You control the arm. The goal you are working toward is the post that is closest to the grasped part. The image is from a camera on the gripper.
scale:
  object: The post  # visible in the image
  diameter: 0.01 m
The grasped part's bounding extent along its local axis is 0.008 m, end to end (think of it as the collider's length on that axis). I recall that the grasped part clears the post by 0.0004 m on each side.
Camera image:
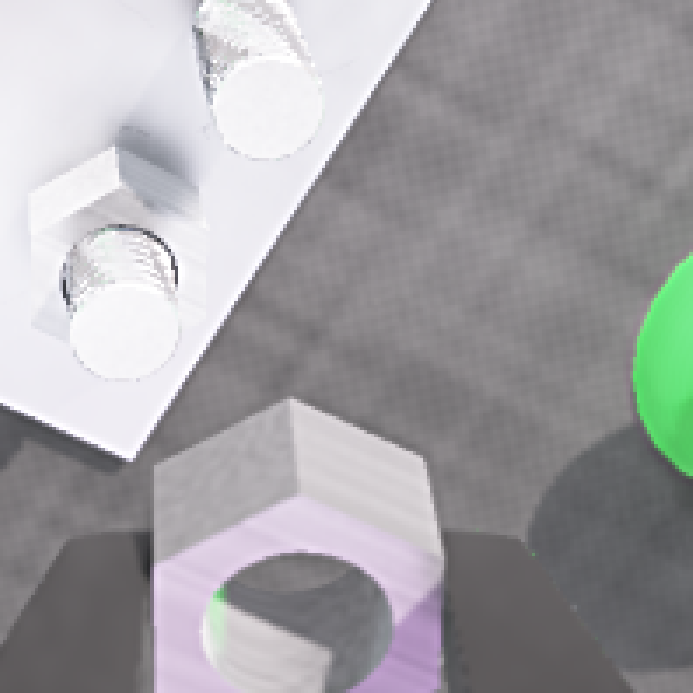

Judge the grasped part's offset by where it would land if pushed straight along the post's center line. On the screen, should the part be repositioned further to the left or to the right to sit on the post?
It should be repositioned further to the right.

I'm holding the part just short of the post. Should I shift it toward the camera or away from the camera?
I should shift it toward the camera.

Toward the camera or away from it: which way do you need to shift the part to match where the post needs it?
Toward

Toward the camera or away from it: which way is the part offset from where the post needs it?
Away

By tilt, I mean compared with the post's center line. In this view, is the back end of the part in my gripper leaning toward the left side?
Yes

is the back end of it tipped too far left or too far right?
left

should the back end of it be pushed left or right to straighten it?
right
